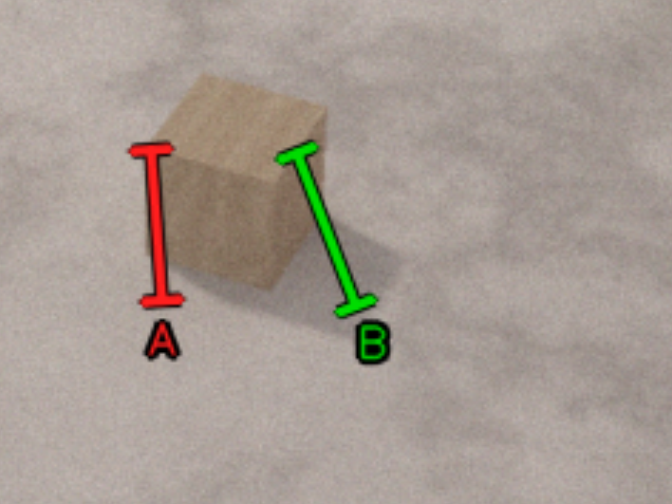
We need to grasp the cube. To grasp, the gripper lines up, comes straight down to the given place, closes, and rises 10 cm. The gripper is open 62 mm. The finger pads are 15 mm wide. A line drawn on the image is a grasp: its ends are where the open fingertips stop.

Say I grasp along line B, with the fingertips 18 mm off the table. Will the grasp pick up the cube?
No.
